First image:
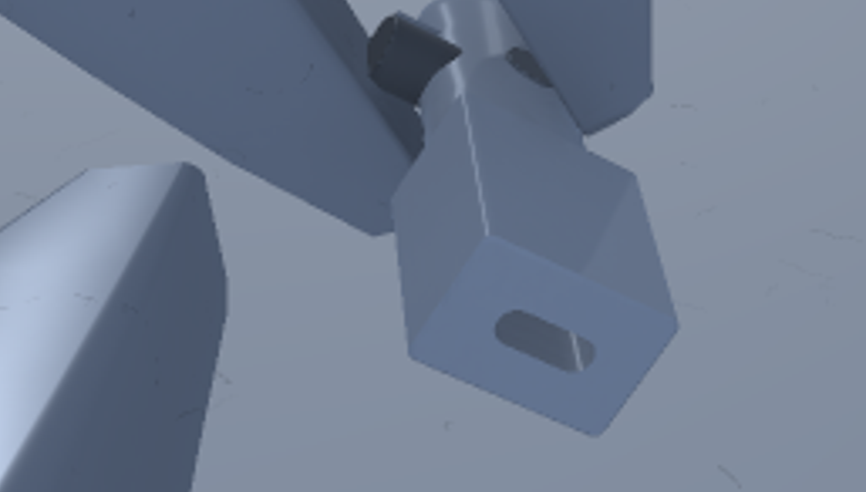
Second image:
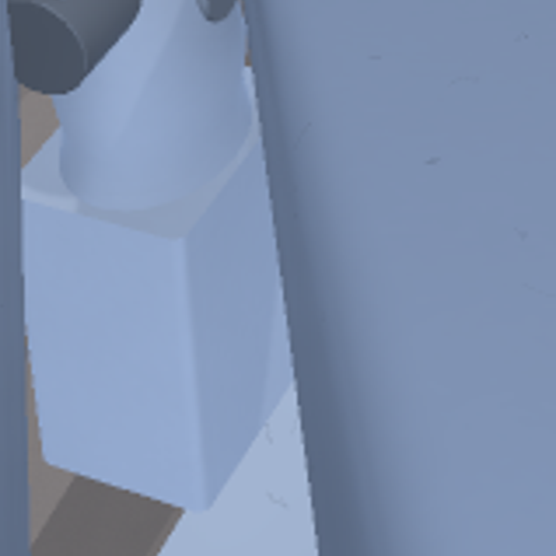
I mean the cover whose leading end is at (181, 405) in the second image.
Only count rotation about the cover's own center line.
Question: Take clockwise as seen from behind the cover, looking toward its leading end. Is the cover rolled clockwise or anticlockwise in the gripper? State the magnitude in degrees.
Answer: clockwise, 30°
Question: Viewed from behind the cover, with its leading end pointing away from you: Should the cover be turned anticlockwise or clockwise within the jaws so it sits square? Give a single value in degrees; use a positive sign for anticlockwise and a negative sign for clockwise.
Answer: 30
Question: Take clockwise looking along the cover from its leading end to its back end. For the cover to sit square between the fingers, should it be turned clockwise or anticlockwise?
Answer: clockwise
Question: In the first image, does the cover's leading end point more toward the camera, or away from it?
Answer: toward
